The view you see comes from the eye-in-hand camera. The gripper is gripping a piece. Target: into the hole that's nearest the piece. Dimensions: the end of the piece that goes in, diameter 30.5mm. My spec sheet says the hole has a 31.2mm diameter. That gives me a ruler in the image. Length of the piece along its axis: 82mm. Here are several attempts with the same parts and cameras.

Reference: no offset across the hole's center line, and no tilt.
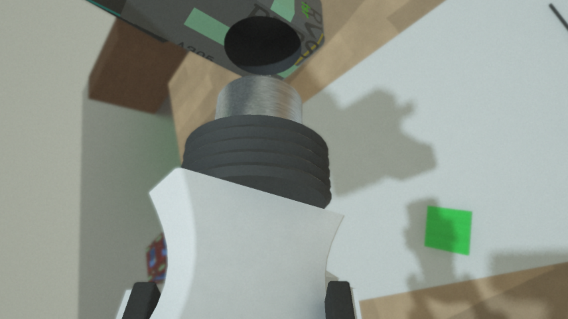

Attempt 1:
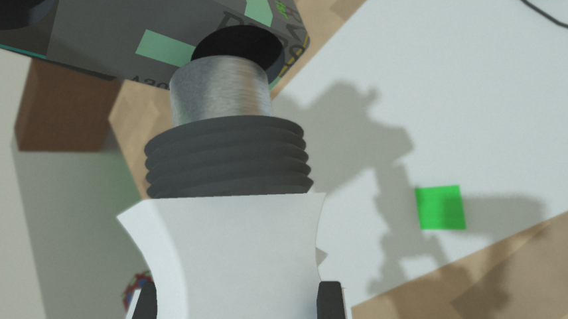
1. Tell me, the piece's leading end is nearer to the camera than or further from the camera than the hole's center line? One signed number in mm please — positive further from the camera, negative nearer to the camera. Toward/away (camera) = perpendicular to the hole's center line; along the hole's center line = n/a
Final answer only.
0

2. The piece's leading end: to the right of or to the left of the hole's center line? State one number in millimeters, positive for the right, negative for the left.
-7
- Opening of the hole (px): [239, 64]

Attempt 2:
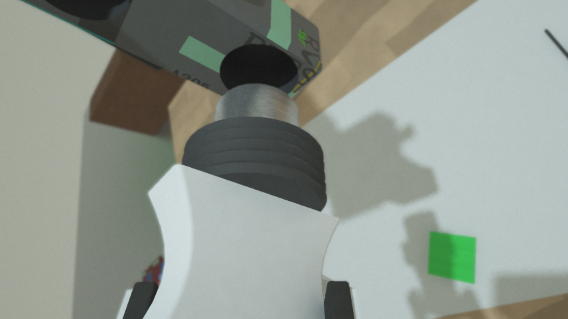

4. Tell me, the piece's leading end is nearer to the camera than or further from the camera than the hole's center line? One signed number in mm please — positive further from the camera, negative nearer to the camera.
3

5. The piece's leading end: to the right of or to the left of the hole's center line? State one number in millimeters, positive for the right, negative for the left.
0
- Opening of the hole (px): [259, 75]

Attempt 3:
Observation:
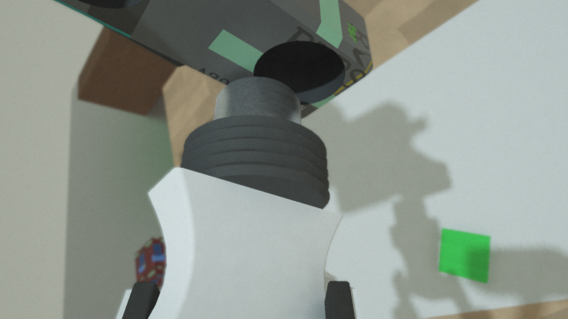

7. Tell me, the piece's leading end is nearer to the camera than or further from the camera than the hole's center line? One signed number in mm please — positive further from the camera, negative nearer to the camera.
12

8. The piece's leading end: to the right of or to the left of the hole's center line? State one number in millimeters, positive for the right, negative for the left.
-14
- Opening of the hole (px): [299, 76]
